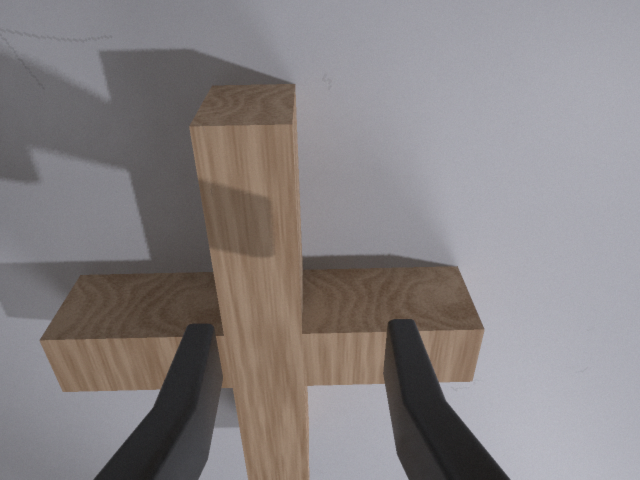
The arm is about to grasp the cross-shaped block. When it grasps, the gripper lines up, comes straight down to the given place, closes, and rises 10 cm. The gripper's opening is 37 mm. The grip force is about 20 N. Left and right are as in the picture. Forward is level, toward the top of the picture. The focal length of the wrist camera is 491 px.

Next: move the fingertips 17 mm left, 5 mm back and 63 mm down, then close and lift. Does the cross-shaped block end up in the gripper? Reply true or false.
true
